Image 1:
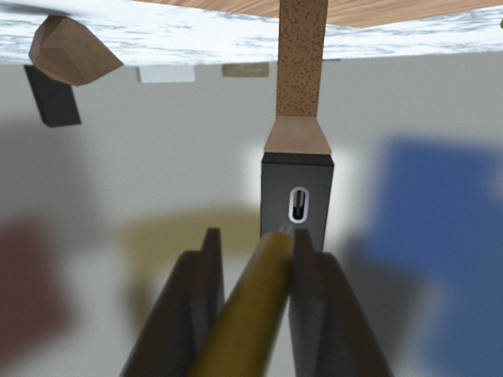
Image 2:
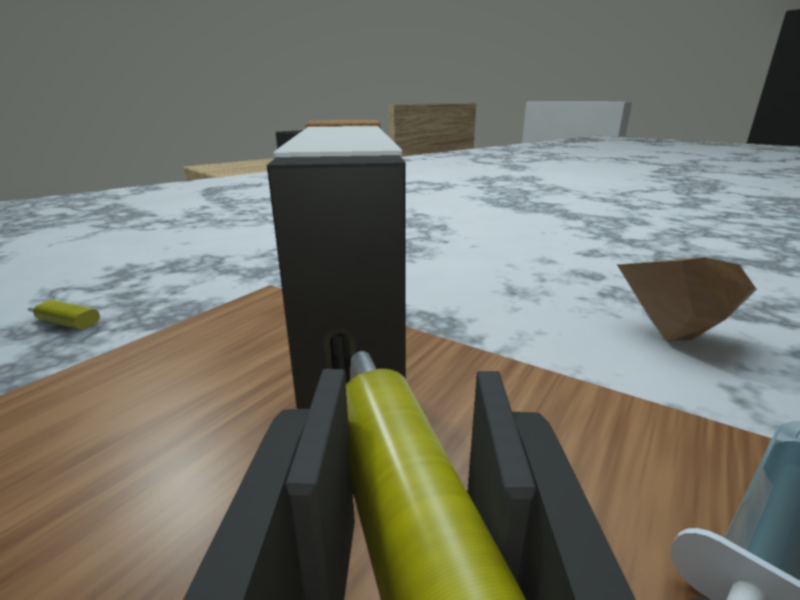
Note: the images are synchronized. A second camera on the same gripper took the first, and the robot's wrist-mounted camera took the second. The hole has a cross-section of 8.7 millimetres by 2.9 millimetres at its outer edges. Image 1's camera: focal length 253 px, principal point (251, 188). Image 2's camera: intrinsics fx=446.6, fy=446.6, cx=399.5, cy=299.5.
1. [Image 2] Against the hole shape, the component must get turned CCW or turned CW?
CCW

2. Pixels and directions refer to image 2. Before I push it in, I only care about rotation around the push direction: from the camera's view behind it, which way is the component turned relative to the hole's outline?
Clockwise

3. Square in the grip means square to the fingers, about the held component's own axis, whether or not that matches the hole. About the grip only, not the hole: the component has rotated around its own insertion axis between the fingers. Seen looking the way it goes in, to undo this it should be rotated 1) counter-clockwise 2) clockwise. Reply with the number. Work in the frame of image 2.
1

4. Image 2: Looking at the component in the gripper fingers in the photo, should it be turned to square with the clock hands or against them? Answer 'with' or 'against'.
against

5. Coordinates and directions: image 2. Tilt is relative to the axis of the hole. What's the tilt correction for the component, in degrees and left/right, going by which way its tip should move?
11° right

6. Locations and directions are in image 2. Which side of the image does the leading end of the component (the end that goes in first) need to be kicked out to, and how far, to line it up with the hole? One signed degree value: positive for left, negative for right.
-11°

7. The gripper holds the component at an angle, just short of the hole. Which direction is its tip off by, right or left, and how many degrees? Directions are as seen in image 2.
Left, 11 degrees

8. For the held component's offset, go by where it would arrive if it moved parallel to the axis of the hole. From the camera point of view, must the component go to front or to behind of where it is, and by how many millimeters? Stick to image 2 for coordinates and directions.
To behind, 3.0 mm

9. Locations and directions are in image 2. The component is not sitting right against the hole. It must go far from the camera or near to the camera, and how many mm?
Far from the camera, by 3.0 mm.

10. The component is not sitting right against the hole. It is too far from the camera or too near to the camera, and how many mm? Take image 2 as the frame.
Too near to the camera, by 3.0 mm.

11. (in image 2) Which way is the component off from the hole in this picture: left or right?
right

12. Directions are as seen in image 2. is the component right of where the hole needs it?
yes
